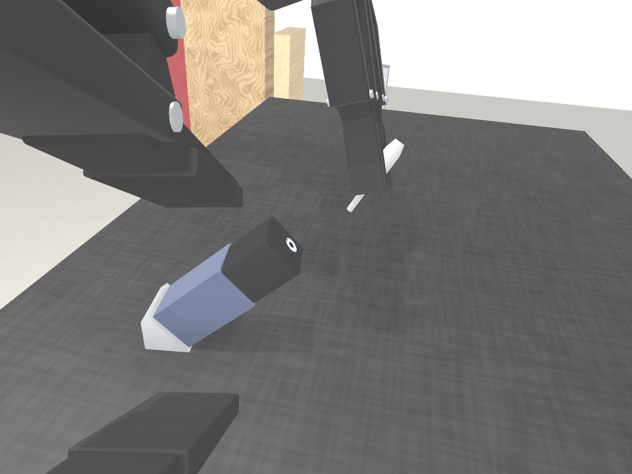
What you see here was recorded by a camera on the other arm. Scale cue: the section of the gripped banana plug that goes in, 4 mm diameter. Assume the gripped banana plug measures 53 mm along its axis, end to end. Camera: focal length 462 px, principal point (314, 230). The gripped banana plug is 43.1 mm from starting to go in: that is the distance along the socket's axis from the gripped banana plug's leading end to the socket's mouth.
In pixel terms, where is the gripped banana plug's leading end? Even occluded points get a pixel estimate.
(348, 210)
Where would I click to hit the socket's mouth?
(291, 244)
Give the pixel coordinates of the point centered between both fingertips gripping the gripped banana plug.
(372, 191)
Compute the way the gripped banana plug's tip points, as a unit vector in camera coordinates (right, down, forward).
[-0.57, 0.77, 0.28]
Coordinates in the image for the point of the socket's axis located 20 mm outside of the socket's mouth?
(315, 228)
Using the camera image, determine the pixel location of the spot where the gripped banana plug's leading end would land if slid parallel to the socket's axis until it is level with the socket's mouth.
(296, 245)
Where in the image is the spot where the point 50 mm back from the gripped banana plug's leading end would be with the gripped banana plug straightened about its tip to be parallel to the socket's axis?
(416, 165)
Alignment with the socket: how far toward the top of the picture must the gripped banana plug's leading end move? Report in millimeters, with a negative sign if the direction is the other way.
2.1
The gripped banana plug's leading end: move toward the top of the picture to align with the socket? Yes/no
Yes
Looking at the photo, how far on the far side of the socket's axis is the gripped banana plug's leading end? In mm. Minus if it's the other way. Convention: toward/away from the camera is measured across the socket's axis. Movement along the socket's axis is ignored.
7.2
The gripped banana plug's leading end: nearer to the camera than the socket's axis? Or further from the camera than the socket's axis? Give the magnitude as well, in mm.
Further, 7.2 mm
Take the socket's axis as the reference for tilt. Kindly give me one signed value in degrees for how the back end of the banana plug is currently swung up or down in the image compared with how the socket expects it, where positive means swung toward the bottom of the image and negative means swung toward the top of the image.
-19°
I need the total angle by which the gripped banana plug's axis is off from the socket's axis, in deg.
20°
